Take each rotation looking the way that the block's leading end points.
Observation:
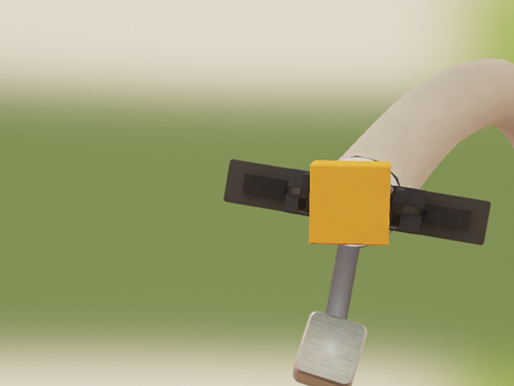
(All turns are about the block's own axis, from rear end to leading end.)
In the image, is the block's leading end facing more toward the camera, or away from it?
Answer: toward

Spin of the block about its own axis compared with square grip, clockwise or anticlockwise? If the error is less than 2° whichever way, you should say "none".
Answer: clockwise

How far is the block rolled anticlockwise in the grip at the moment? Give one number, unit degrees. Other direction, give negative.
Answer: -8
